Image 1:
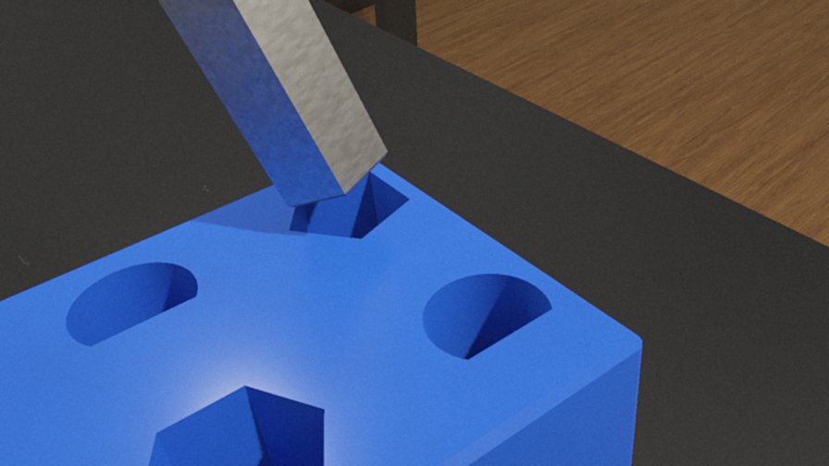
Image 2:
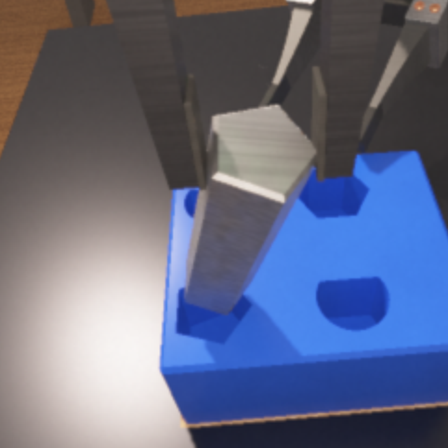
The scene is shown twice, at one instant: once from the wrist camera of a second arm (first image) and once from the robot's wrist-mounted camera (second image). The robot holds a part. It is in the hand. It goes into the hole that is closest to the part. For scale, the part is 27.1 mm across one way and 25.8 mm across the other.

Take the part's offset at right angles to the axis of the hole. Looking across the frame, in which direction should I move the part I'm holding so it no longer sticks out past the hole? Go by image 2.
To the left.
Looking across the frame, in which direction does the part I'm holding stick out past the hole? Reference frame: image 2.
To the right.
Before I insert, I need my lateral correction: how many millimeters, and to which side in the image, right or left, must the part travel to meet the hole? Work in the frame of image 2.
4.0 mm, left
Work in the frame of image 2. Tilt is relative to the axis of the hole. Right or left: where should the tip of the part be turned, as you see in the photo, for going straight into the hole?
right
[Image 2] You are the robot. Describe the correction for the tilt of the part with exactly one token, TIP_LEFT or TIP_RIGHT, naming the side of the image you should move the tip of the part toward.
TIP_RIGHT
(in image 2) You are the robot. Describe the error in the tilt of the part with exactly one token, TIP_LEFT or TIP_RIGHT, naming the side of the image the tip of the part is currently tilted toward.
TIP_LEFT
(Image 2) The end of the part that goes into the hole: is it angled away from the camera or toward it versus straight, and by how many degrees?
Away from the camera, 16°
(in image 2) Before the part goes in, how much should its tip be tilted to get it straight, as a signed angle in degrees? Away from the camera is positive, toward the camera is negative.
-16°
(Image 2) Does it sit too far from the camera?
Yes.
